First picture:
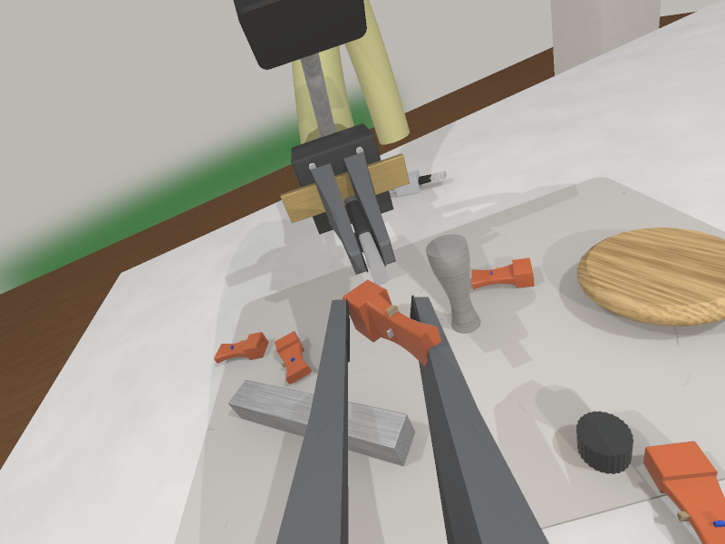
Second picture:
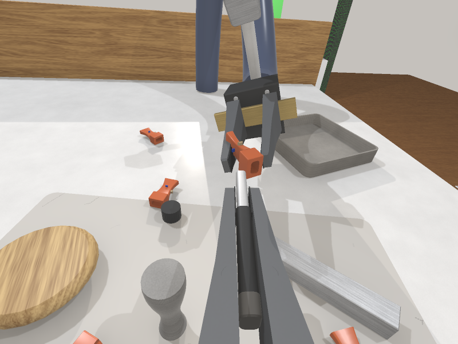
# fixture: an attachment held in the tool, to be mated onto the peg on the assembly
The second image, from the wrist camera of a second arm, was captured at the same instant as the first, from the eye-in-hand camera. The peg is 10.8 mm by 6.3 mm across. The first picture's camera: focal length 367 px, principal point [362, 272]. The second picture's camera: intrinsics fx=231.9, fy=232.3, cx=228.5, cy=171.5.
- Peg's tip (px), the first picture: [379, 274]
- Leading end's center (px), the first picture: [361, 304]
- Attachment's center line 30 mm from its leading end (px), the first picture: [412, 337]
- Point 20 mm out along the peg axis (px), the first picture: [389, 301]
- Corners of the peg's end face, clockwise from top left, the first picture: [368, 266], [383, 261], [389, 282], [375, 286]
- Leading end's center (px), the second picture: [254, 167]
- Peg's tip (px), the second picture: [240, 177]
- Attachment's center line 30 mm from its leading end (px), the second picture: [235, 147]
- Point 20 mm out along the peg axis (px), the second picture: [239, 159]
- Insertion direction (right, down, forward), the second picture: [0.00, 0.60, -0.80]
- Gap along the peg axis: 13.6 mm
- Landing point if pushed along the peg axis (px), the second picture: [256, 179]
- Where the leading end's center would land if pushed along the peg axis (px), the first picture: [357, 286]

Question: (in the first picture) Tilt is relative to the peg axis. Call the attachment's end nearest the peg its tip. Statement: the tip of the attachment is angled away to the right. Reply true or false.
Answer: false

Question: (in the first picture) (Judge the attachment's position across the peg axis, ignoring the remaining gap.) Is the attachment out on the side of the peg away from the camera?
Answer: Yes

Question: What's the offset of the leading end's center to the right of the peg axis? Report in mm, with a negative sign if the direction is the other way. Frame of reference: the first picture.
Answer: -10.7

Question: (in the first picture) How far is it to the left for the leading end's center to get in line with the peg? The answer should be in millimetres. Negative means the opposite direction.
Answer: -10.7

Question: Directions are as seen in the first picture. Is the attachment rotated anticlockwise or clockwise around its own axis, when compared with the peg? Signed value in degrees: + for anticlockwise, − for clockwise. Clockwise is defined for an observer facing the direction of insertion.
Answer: 1

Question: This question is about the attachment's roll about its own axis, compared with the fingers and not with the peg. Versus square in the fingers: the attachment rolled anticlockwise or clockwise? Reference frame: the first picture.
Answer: Anticlockwise
